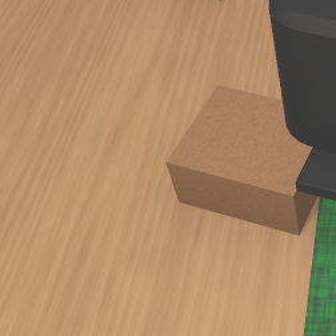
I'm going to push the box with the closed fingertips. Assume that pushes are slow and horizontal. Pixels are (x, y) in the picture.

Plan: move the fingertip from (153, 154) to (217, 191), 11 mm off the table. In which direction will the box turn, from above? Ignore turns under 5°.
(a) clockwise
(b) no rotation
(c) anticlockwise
c

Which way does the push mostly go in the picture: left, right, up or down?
right
